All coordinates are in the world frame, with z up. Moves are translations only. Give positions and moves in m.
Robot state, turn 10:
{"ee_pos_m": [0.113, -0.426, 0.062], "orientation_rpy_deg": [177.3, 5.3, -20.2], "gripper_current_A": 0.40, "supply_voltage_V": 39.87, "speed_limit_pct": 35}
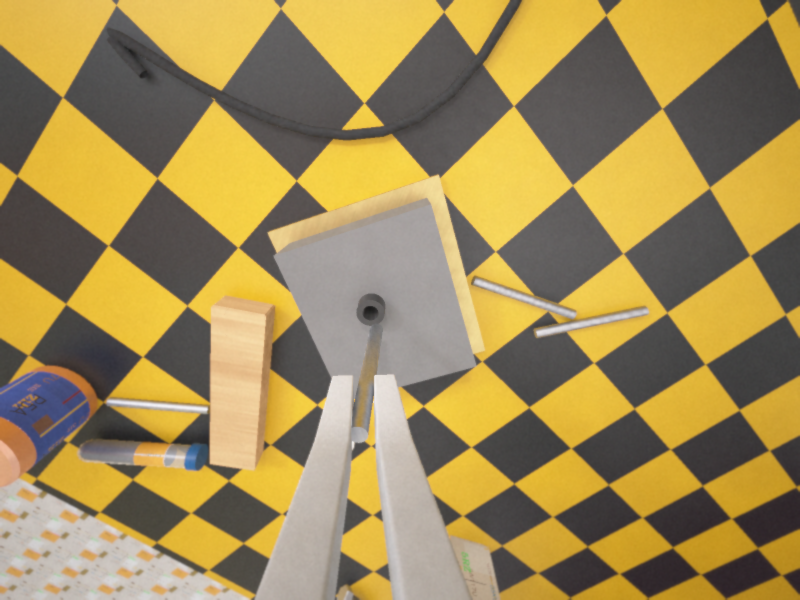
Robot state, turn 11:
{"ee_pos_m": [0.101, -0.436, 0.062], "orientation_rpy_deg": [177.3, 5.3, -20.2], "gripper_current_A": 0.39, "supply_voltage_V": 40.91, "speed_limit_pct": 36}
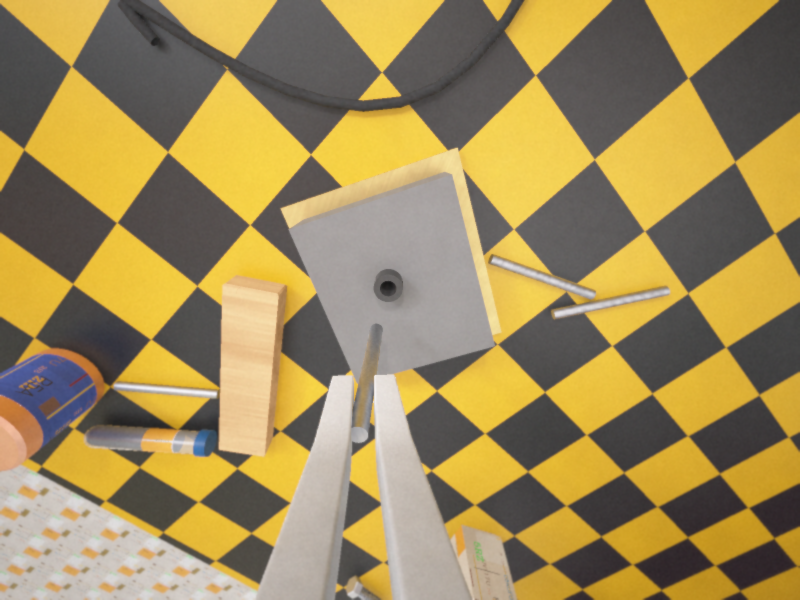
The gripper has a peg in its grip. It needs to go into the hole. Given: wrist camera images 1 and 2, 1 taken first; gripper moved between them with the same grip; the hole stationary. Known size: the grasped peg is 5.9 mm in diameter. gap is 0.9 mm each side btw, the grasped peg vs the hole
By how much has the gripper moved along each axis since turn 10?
[-0.012, -0.010, 0.000]
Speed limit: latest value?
36%
